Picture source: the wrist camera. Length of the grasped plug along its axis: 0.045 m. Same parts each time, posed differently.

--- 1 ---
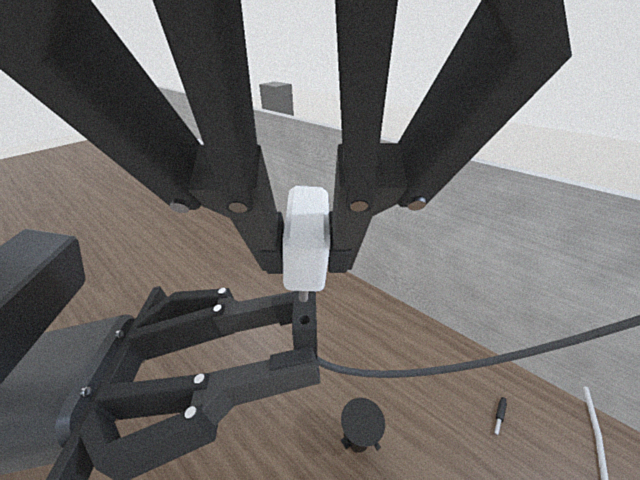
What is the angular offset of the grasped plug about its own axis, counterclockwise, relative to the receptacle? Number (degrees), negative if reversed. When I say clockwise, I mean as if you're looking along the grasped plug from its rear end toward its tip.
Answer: -1
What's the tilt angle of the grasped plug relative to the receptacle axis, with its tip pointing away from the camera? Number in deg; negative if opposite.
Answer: 10
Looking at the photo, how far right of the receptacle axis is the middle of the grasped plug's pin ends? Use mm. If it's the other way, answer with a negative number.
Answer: 0.2

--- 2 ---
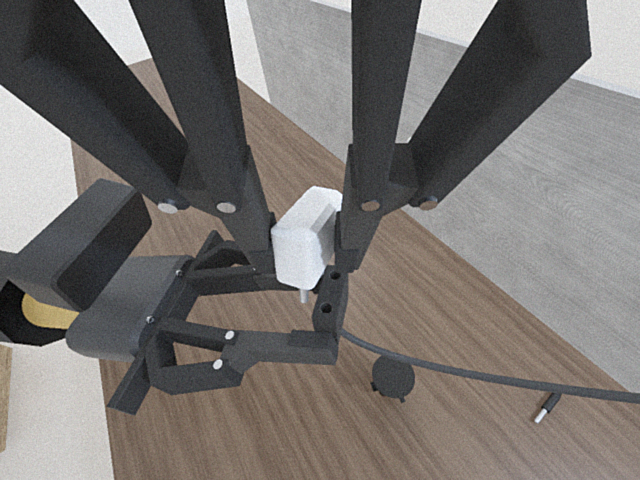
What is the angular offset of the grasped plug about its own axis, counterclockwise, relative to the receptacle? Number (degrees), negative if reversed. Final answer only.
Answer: -8
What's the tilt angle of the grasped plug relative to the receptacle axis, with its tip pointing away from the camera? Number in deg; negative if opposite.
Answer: -10
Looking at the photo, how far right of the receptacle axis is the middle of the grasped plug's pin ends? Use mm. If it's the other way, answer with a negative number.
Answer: -8.7

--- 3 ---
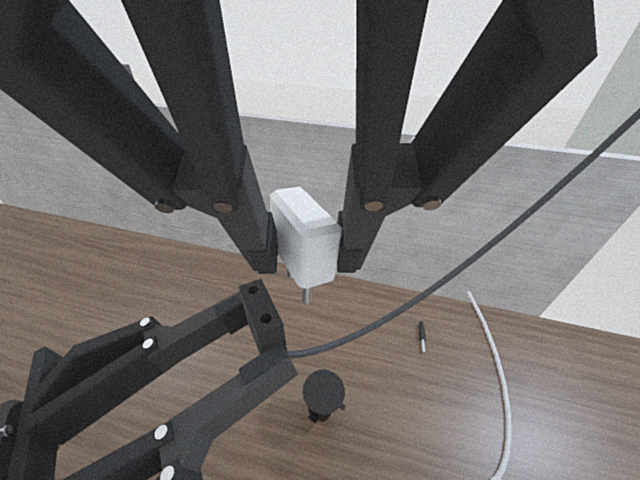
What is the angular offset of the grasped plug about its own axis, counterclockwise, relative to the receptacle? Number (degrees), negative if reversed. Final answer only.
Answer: 0
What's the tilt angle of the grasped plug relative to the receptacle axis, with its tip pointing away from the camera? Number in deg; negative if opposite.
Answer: -2
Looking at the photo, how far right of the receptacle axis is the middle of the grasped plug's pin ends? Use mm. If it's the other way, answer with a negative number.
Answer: 19.0

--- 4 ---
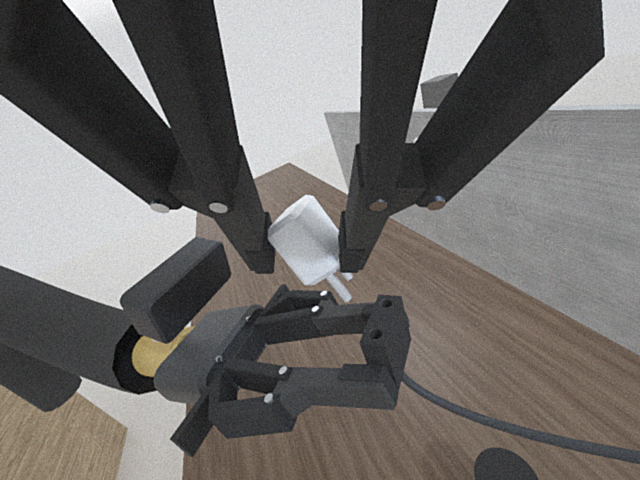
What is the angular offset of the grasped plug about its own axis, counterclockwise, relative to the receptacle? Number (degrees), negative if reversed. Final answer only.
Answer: 23
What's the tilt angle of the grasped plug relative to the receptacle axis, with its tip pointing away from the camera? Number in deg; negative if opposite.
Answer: -12
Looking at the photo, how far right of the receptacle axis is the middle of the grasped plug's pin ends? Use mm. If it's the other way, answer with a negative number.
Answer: -10.3

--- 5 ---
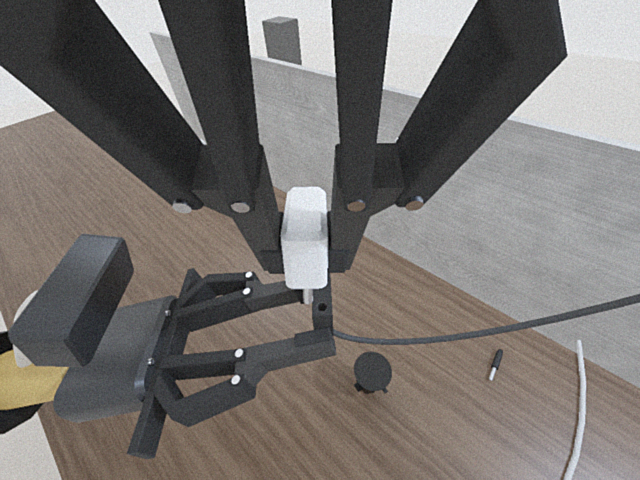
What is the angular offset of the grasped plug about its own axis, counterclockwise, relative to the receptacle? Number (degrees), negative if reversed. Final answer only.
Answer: 0
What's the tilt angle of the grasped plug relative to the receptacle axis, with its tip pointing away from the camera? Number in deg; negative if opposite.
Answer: -6
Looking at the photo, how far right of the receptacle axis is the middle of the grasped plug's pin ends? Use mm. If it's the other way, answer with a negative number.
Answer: -6.7
